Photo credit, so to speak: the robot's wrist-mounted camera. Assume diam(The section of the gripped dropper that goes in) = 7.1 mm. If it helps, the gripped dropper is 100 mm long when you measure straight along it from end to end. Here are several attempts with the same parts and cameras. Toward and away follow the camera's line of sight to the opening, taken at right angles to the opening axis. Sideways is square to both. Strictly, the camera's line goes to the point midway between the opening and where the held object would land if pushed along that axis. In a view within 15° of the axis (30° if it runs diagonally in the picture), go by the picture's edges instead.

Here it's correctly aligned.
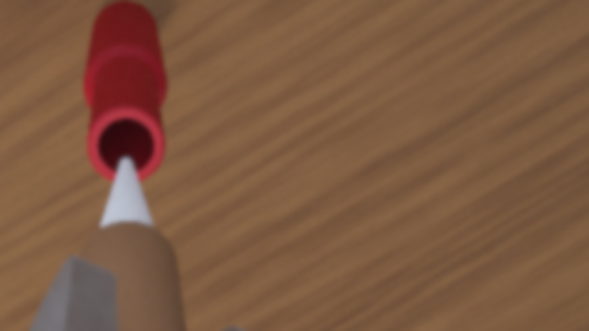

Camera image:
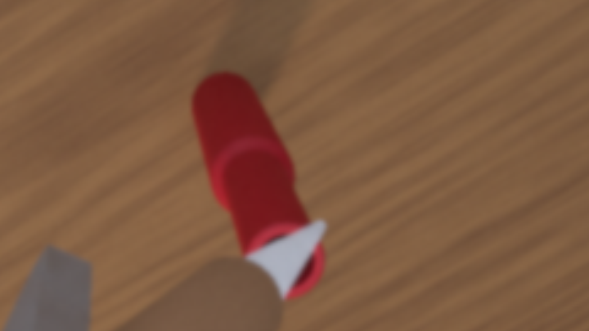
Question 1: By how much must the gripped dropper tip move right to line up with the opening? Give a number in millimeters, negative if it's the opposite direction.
-6
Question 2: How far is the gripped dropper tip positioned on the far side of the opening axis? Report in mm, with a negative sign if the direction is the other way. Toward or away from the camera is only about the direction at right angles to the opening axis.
-5
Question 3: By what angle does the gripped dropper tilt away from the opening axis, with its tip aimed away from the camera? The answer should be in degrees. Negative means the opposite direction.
+12

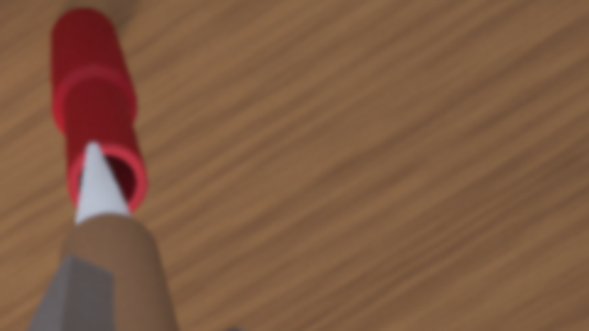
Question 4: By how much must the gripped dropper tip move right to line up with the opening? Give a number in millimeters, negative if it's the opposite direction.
+2
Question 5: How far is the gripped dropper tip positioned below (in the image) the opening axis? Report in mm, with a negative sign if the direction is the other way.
-6
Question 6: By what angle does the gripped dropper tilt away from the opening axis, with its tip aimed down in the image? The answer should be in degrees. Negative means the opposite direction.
0

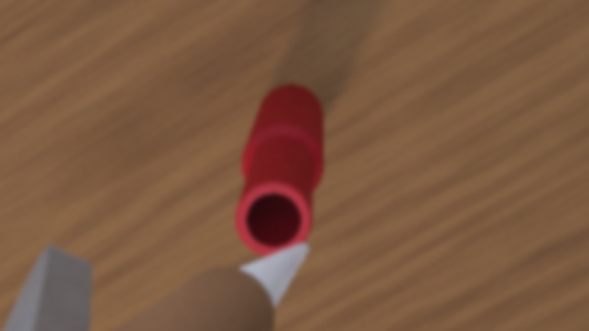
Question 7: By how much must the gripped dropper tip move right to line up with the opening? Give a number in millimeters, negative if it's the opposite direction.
-4
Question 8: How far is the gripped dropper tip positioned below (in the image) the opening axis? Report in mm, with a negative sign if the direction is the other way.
0
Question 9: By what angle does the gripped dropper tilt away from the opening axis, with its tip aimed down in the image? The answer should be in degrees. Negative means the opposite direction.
+4

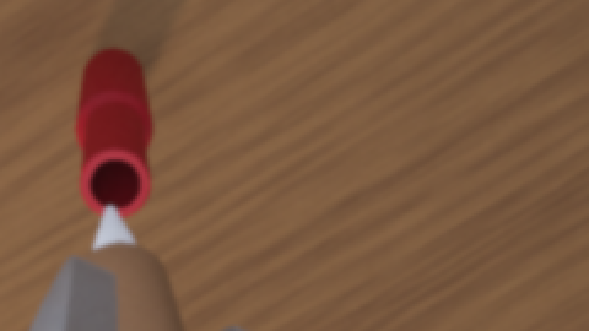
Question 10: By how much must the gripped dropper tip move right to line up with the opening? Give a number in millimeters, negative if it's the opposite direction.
+1
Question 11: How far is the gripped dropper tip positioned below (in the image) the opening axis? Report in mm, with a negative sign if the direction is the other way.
-3
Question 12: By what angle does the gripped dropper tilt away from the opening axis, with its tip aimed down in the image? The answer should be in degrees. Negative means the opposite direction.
+3

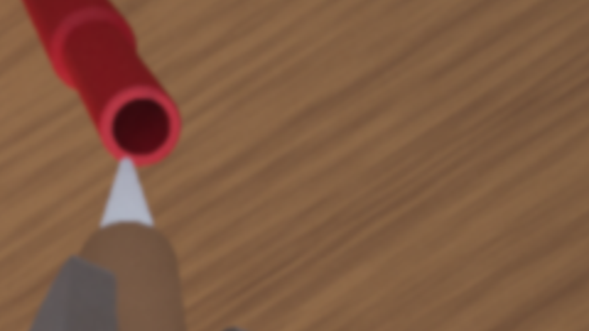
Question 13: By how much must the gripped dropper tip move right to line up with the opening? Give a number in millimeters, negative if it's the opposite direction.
+4
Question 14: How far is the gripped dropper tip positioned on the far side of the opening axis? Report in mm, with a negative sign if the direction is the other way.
+2
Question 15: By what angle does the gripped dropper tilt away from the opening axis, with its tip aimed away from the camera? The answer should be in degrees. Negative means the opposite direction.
+7

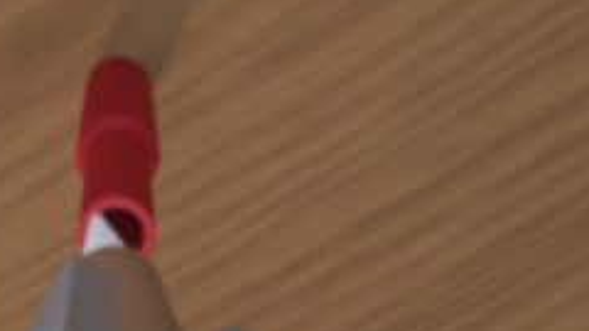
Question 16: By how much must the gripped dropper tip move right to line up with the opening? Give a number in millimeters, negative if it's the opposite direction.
+3
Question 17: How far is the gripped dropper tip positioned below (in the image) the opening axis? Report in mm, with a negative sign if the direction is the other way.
-4
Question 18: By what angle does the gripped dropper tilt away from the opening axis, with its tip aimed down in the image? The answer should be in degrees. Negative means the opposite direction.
+6

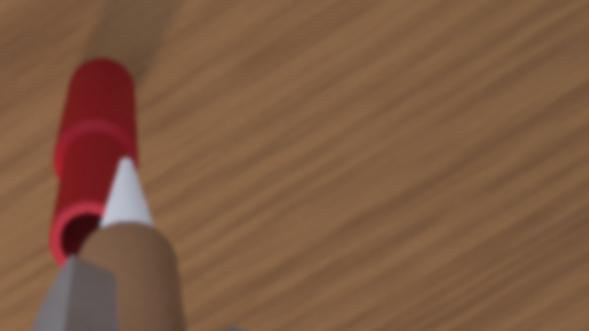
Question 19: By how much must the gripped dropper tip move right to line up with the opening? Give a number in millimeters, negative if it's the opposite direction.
-5
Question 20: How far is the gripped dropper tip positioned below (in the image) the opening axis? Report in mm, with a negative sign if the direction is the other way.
-11
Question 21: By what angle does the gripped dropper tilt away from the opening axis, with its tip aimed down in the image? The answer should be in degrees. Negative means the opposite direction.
0
